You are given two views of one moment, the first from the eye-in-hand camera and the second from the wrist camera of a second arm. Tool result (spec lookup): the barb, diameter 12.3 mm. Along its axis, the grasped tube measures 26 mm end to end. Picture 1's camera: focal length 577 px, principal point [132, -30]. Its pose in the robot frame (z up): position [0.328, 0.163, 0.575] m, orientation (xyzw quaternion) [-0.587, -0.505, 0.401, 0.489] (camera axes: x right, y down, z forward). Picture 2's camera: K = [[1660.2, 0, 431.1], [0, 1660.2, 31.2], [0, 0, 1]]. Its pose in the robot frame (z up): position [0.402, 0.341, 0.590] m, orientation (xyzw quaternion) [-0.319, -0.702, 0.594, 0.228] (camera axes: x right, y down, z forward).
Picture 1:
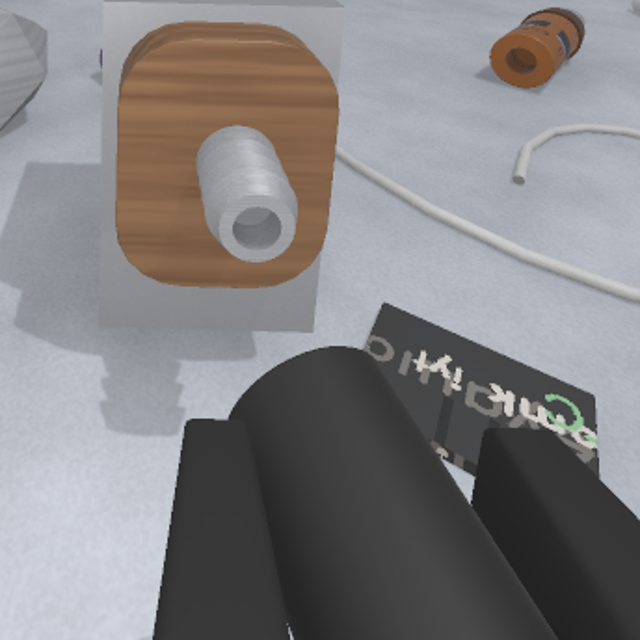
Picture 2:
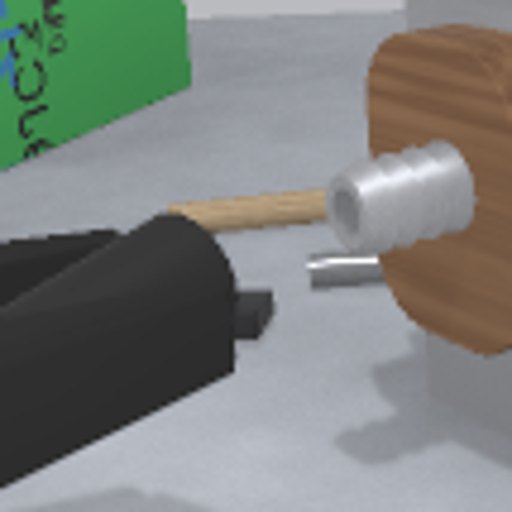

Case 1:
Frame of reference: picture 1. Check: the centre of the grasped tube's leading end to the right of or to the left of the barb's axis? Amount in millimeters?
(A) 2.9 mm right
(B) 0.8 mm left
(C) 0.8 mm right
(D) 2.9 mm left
B
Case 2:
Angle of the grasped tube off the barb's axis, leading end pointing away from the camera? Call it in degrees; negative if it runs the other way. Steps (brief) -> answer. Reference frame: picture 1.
If it were straight, the grasped tube would be seen about 50° from end-on
It's seen about 65° from end-on
Its rear end leans 65 - 50 = 15° further from the camera, so its leading end points nearer to the camera
Answer: -15
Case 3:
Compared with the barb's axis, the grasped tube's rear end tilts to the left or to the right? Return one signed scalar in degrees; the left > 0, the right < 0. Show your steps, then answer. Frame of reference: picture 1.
Leading end at [302, 406]
10 mm back along its center line: [372, 546]
If it were straight, that would be at [341, 535]
The difference has a component of 27.0 px to the right
At about 13.7 px/mm, that's 27.0 / 13.7 = 2.0 mm
Its rear end leans asin(2.0 / 10) = 12° that way, so its leading end points to the left
Answer: -12
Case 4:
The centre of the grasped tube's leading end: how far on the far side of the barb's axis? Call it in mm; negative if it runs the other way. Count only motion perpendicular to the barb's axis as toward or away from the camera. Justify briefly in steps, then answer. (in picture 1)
Picture 1: leading end at [302, 406], barb at [257, 228]
Picture 2: leading end at [191, 270], barb at [346, 212]
Let g be the gap along the axis, d the offset away from picture 1's camera, and s the offset to the right in picture 1
s ≈ -0.8 mm
In picture 1 it looks 14.8 mm out along the axis: 0.6 g + 0.8 d + 0.01 s = 14.8
In picture 2 it looks 19.4 mm out along the axis: 0.87 g + 0.01 d - 0.5 s = 19.4
Solving: g = 21.8 mm, d = 2.1 mm
Answer: 2.1
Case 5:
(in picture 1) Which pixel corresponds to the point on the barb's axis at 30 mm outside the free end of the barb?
[337, 483]
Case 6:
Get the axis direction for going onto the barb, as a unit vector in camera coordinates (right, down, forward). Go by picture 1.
[0.01, -0.20, 0.98]
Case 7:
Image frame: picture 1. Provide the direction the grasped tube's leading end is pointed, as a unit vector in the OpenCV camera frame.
[-0.25, -0.37, 0.90]
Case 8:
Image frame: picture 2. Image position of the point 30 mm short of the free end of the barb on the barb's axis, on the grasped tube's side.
[128, 269]
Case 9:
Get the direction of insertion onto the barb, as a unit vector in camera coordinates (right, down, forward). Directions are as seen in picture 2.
[0.81, -0.16, 0.56]
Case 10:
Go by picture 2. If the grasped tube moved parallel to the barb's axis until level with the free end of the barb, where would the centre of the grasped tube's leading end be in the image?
[346, 228]
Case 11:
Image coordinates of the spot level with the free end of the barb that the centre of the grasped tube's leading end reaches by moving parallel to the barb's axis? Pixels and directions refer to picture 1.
[254, 243]
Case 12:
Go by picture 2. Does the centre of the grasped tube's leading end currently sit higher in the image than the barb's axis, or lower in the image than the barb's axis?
Lower
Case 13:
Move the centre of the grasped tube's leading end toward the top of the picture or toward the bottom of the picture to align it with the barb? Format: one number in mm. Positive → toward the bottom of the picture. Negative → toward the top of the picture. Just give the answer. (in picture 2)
-1.9
